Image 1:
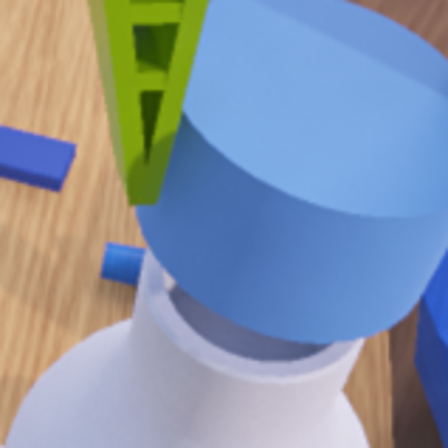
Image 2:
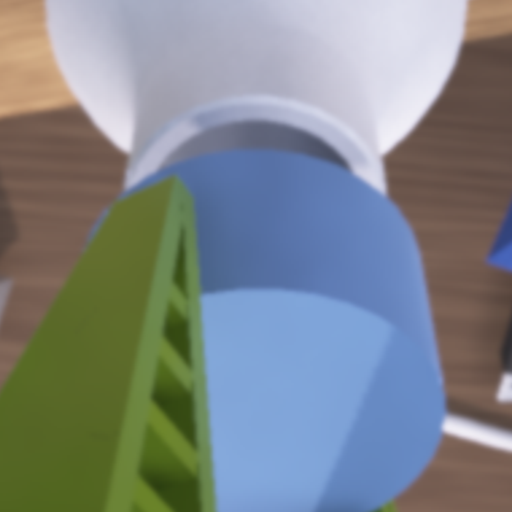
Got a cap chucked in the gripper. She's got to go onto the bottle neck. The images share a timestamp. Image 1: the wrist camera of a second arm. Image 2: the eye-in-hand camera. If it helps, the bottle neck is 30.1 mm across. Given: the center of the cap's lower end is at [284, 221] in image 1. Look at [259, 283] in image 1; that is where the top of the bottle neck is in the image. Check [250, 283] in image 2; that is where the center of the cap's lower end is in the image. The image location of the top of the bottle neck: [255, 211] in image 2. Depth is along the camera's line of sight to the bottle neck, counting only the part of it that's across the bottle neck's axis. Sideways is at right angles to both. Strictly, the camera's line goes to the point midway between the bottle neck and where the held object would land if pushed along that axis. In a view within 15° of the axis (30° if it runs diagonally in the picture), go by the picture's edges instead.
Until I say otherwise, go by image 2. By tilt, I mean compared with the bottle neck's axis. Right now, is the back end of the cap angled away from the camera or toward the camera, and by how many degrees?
Away from the camera, 3 degrees
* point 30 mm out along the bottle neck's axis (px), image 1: [314, 105]
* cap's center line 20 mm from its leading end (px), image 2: [255, 424]
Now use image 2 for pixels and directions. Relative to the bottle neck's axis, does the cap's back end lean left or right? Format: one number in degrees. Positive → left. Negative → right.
-2
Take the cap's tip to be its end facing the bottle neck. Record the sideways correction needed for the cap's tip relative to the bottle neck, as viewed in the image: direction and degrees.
Right, 2°
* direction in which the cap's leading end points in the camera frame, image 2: [-0.03, -0.59, 0.81]
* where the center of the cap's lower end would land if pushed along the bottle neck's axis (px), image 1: [263, 287]
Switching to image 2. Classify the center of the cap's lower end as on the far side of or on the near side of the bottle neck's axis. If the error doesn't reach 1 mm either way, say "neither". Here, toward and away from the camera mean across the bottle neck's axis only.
neither
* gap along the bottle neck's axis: 1.22 cm
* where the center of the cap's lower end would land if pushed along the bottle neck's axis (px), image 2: [251, 215]
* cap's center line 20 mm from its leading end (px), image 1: [333, 94]
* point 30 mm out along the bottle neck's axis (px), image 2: [254, 397]
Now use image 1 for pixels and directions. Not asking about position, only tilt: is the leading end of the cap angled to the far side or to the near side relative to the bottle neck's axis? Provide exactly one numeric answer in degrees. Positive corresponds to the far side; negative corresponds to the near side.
-2
